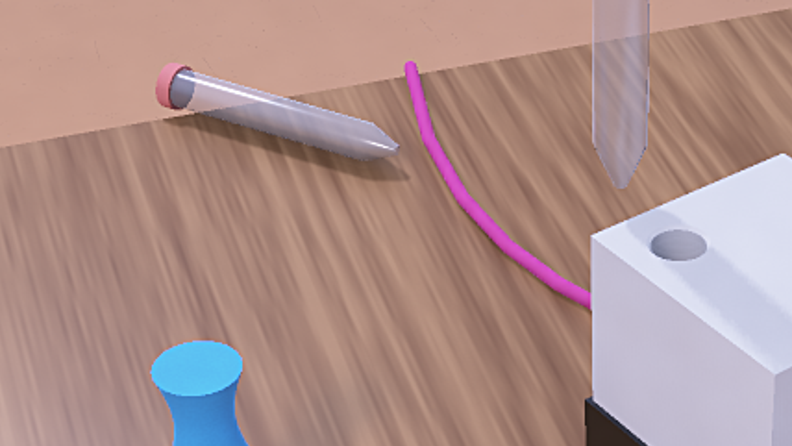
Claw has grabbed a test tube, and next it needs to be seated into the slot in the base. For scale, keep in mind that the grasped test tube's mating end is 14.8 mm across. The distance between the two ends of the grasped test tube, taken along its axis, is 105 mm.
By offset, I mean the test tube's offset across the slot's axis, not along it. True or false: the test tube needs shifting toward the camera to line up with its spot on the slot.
True
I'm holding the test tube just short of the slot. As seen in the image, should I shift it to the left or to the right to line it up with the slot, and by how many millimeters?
To the right, 16 mm
